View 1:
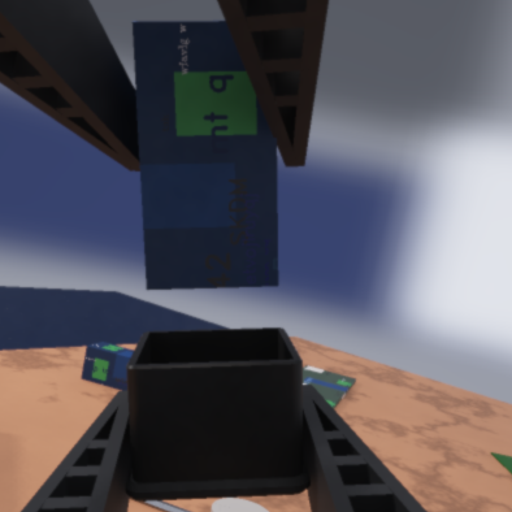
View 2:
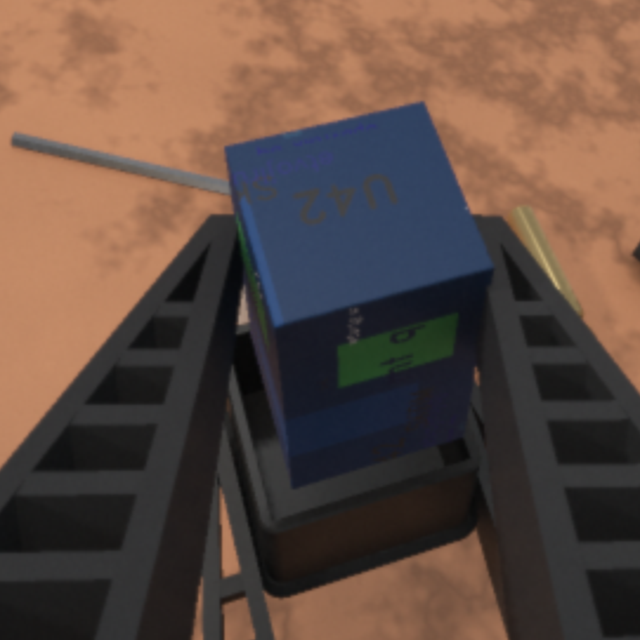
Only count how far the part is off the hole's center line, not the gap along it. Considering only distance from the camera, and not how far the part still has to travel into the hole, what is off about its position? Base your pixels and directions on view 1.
It is too close to the camera
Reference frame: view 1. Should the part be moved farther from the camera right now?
Yes
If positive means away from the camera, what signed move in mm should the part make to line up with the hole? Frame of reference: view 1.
+4.5 mm
